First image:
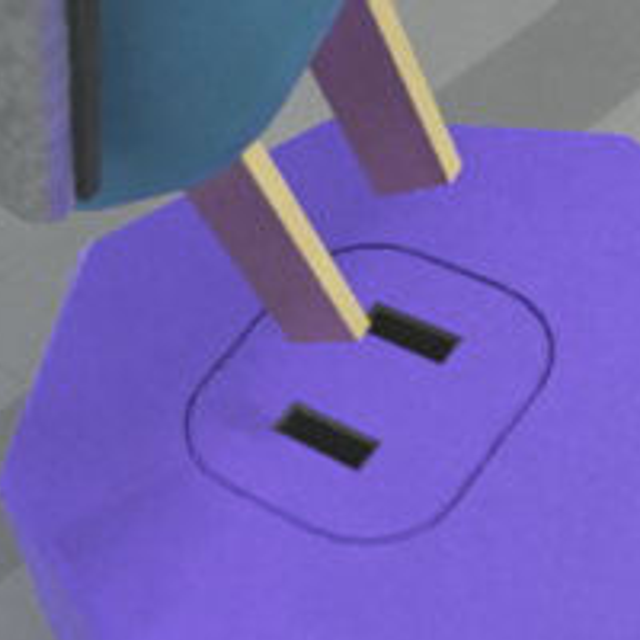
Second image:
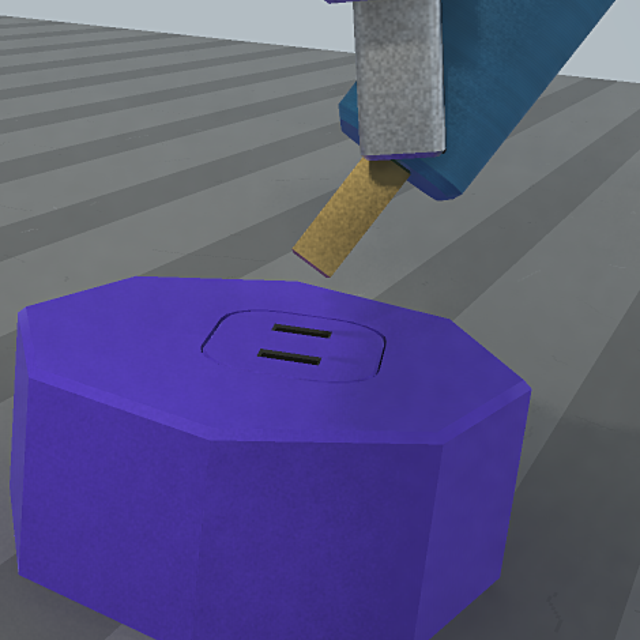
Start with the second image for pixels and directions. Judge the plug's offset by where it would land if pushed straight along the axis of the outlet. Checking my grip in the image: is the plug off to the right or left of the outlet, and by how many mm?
Right, 1 mm

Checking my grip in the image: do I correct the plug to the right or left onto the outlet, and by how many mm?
Left, 1 mm

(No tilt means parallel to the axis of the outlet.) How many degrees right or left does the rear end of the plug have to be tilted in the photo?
31° left.

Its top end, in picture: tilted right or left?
right

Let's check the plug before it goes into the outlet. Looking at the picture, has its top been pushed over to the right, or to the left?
Right

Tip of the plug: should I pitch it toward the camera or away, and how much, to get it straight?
Away, 12°
